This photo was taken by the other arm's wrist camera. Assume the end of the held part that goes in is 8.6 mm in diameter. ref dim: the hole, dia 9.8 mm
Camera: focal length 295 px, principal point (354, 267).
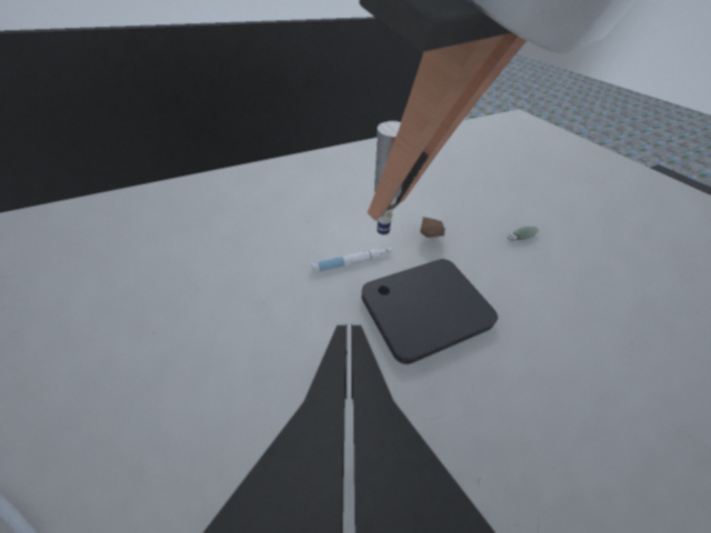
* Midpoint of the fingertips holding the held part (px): (385, 208)
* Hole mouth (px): (383, 290)
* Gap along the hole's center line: 68 mm
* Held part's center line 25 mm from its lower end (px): (386, 197)

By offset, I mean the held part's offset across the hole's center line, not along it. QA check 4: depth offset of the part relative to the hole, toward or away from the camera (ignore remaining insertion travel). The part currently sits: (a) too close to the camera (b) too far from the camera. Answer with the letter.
a

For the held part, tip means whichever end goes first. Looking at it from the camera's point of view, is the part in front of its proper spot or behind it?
front
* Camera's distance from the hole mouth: 24.1 cm

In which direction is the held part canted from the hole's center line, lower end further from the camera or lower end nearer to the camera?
Further
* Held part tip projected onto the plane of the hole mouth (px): (373, 295)

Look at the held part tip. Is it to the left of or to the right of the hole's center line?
Left

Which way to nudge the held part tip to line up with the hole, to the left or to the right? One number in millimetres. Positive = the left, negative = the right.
-7
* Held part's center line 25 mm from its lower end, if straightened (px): (388, 196)
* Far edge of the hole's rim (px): (384, 285)
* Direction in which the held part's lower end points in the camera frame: [0.00, 0.64, 0.77]
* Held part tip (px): (383, 230)
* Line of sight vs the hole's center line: 39°

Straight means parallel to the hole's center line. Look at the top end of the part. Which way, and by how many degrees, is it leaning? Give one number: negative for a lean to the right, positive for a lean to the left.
+2°

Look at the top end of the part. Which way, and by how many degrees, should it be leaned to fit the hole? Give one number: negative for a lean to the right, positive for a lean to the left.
-2°
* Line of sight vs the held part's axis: 47°
